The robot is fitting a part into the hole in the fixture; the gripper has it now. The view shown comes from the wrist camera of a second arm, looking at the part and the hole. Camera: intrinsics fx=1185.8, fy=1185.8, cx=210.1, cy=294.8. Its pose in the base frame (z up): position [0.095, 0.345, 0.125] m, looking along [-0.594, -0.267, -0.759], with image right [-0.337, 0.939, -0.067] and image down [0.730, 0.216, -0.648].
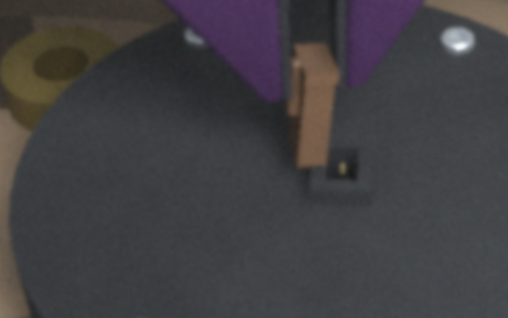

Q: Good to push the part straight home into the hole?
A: Not yet. Swing the part's rear end 4.6° left and 7.6° towards the camera, pivoting on its tip. Turn it 15.9° clockwise, as seen from its rear end. Shift the part 0.0056 m right. Then guide it straight in.

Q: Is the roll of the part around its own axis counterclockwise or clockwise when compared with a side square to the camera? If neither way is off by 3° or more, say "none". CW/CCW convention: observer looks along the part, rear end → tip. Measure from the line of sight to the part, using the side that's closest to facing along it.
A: counterclockwise

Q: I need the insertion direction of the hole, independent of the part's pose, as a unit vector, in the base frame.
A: [0.00, 0.00, -1.00]

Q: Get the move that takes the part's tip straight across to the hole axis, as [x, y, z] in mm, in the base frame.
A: [-1.2, 5.5, 0.0]

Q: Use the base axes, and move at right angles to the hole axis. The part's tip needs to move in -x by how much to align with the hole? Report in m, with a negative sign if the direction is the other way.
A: +0.0012

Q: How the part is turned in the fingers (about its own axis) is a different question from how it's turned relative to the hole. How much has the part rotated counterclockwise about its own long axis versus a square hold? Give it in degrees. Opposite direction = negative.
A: +0.5

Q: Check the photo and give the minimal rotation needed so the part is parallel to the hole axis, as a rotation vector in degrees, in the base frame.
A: [2, 9, 0]

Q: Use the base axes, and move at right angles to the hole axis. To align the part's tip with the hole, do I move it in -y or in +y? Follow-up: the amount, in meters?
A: 0.0055 m +y
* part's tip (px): (306, 154)
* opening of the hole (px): (342, 163)
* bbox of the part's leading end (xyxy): [288, 140, 325, 168]
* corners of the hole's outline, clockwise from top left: (328, 147), (358, 148), (357, 180), (325, 179)
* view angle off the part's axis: 54.8°
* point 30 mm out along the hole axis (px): (346, 5)
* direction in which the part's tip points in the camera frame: [-0.02, 0.74, 0.67]
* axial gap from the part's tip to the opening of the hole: 0.0016 m
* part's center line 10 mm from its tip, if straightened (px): (306, 105)
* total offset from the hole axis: 0.0056 m
